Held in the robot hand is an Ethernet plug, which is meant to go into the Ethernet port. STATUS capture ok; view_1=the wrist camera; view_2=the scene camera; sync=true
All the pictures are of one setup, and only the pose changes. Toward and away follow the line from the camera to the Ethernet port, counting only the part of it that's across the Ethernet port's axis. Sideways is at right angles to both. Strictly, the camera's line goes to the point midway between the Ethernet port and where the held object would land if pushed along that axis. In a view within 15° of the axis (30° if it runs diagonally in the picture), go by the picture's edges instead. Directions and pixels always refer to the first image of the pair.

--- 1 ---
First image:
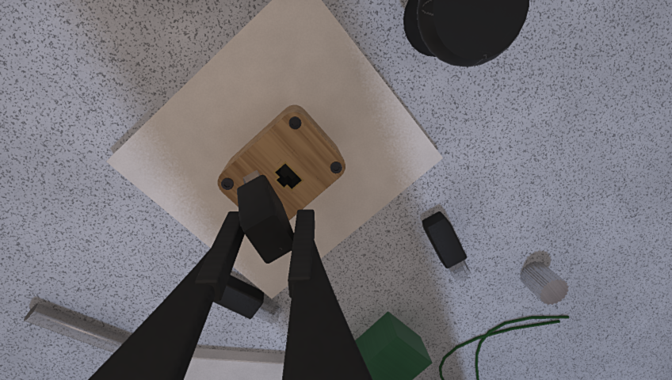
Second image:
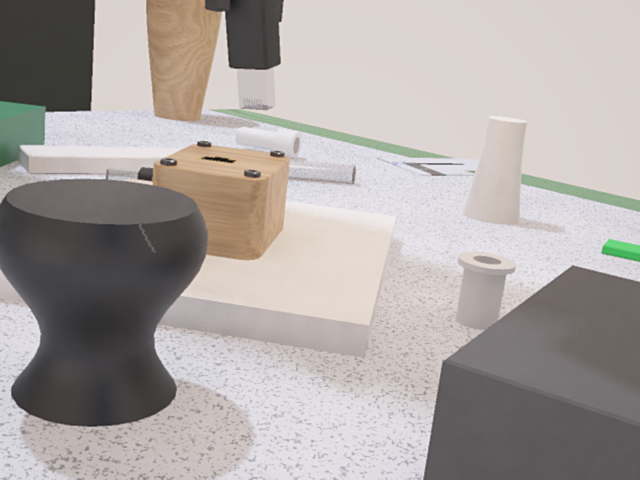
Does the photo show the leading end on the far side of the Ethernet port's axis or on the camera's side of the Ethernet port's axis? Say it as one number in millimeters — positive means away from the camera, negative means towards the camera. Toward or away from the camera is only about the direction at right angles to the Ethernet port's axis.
-0.4
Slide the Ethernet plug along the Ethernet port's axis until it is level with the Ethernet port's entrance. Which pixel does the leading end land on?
(260, 171)
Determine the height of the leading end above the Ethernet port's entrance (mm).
19.6 mm

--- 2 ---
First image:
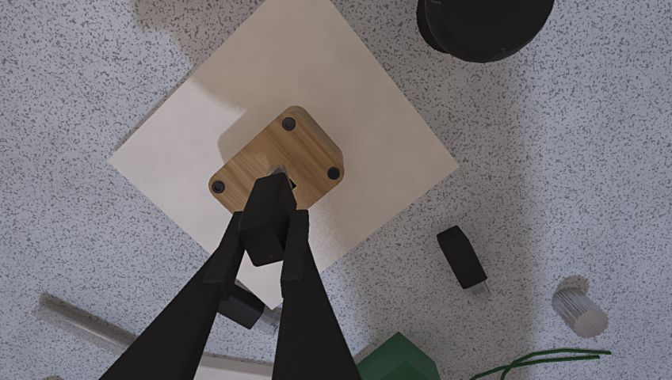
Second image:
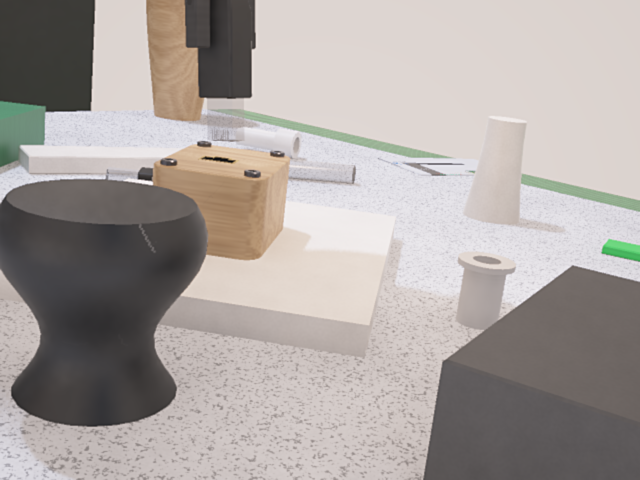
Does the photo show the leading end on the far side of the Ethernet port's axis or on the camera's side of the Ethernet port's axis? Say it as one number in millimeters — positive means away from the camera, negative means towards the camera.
-4.4
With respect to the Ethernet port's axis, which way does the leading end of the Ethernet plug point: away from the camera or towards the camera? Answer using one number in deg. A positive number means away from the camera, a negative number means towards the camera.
-6
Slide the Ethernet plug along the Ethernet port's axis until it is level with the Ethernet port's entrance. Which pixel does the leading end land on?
(283, 171)
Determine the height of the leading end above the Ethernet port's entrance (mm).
7.9 mm

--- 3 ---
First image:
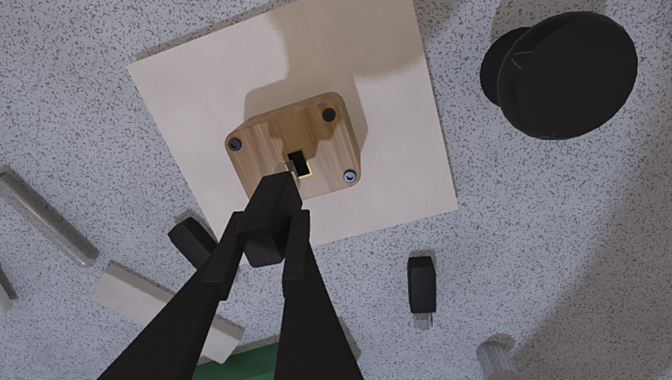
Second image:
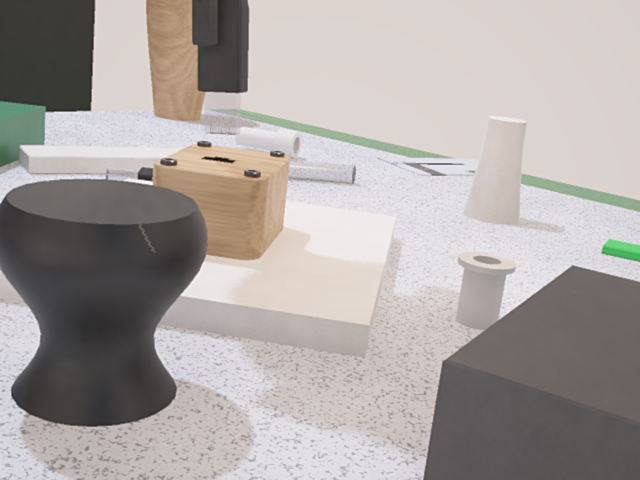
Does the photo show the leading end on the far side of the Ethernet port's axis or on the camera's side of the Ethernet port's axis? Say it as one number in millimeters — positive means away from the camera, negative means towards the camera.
+2.0
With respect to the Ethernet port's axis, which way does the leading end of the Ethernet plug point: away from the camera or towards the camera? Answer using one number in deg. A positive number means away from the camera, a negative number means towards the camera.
-5
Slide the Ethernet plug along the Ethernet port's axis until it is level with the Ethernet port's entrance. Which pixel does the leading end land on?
(293, 165)
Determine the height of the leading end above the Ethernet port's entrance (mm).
9.3 mm

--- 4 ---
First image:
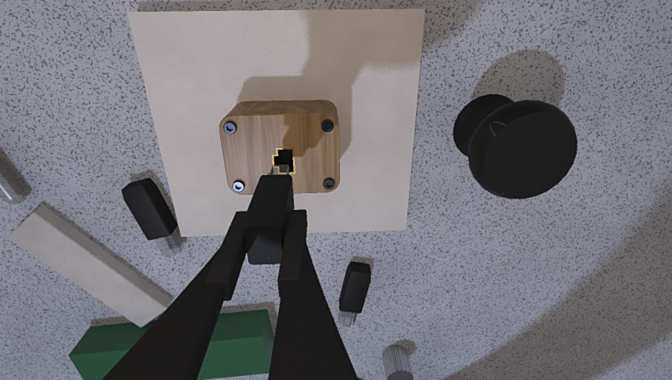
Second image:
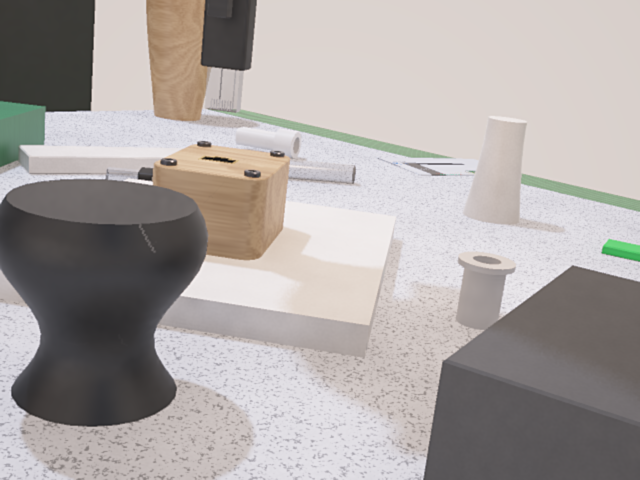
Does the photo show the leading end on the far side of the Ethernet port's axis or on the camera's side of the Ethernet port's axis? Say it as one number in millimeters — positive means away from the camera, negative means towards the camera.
0.0
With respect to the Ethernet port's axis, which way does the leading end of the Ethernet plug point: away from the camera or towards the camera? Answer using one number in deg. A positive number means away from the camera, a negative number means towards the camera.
0
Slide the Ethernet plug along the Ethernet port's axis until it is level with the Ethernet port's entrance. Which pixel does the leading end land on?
(285, 161)
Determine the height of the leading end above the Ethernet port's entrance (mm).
18.2 mm
